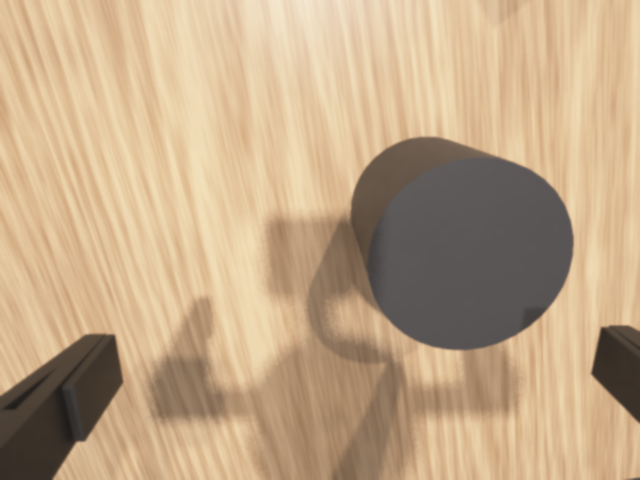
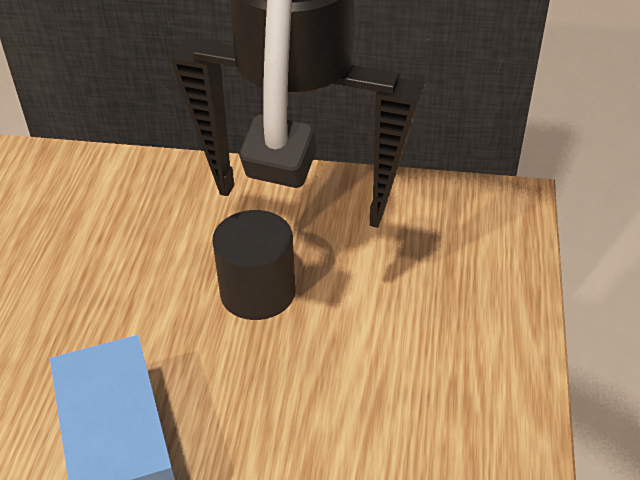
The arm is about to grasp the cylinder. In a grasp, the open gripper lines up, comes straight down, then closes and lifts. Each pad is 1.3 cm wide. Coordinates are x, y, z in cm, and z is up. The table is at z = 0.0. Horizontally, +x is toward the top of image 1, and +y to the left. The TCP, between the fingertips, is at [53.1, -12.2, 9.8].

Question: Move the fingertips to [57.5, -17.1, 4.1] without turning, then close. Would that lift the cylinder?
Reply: No.

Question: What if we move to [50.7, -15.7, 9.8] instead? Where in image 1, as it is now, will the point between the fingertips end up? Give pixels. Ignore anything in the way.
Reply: [494, 435]

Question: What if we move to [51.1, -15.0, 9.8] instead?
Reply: [470, 425]
